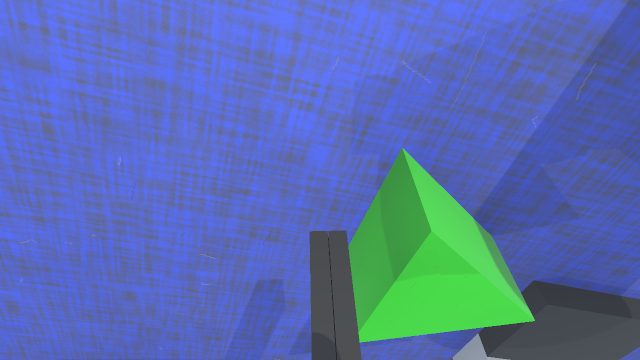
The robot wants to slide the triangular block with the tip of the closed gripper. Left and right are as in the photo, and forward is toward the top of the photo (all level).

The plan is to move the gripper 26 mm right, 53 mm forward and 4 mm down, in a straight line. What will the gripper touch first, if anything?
Nothing
